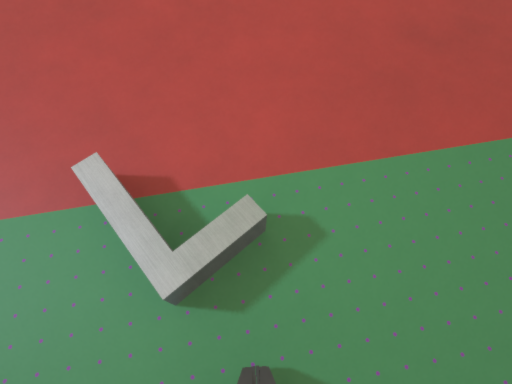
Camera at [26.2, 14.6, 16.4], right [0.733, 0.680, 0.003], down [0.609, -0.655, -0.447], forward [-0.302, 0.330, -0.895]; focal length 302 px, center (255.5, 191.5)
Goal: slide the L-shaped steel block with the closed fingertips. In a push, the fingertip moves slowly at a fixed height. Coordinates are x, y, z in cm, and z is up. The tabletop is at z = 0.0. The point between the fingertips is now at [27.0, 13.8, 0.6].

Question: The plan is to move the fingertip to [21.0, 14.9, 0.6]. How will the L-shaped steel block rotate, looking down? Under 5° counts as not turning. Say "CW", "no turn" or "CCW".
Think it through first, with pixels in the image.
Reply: The push goes from [255, 371] to [186, 263].
In the image, it goes mostly up.
The center of mass is at [164, 230]. Projected to the push's height, it's at [167, 234].
The push's line passes through the center of mass.
Pushing up, through the center of mass, slides it with almost no turn.
Answer: no turn
